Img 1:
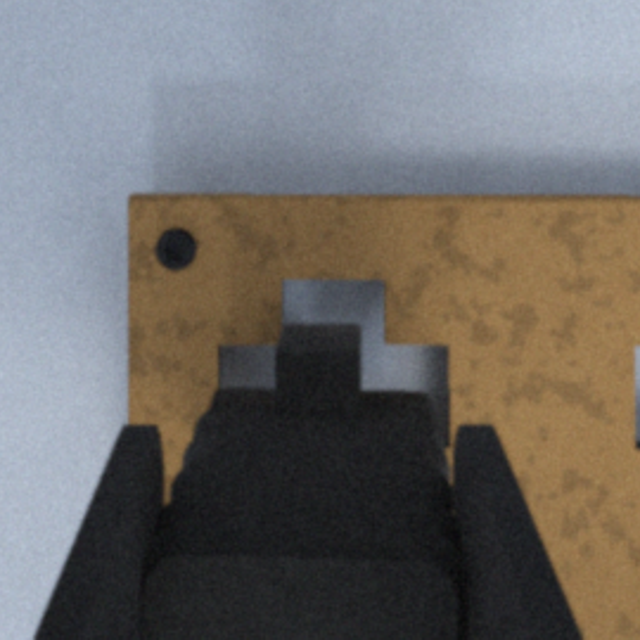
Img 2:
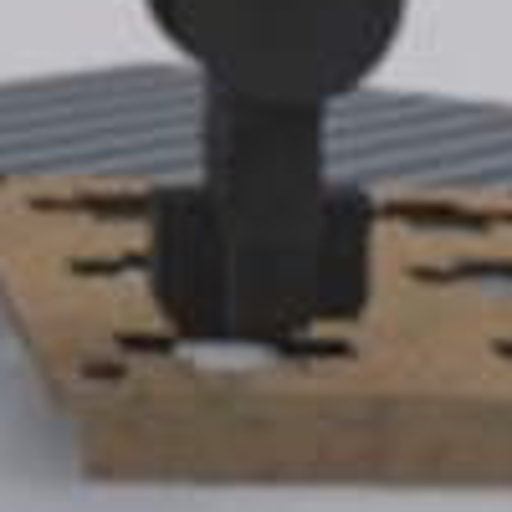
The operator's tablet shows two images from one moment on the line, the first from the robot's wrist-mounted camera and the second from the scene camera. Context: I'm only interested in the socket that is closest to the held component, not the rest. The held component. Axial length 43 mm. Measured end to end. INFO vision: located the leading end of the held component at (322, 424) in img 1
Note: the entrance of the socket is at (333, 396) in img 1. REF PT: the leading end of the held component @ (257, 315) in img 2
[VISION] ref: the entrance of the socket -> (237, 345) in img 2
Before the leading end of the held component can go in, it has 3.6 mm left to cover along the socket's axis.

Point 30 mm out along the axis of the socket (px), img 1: (335, 517)
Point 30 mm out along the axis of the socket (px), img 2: (251, 64)
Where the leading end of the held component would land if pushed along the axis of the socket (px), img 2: (255, 348)
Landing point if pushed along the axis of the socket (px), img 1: (322, 412)
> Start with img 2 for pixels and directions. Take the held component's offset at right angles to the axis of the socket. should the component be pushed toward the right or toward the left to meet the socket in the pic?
toward the left
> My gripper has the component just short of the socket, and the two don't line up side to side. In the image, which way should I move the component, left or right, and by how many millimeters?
Left, 1.9 mm
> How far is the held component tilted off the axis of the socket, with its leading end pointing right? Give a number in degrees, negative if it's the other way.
1.5
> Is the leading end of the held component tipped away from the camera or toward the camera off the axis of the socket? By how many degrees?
Away, 2.3°
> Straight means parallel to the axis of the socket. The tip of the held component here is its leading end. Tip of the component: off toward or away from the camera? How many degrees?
Away, 2.3°
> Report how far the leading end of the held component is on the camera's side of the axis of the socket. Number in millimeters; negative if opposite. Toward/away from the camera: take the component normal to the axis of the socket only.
0.9
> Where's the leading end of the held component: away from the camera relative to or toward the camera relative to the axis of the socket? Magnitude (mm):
Toward, 0.9 mm
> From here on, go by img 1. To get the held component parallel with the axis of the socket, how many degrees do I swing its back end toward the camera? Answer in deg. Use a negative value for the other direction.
-1.9
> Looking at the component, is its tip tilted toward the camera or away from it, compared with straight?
away
